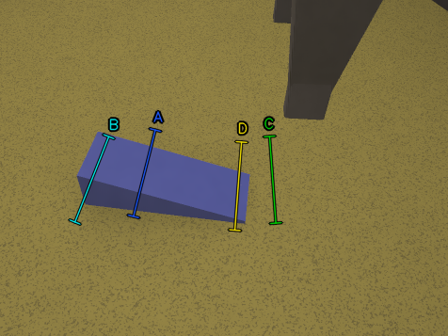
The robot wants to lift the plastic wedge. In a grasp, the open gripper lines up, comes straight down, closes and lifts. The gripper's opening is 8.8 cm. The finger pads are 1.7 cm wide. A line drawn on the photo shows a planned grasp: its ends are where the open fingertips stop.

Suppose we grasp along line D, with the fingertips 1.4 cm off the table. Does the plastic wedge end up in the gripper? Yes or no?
No
